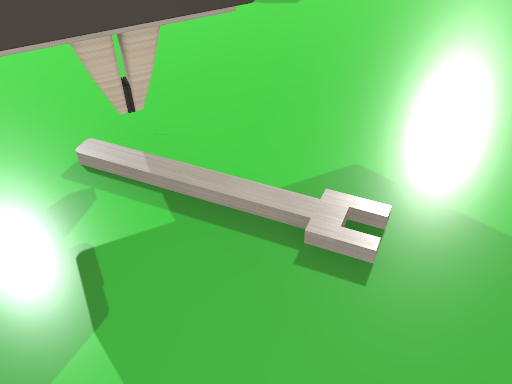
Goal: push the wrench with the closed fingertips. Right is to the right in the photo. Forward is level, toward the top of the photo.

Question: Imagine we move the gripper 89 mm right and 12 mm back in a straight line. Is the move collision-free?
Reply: Yes.
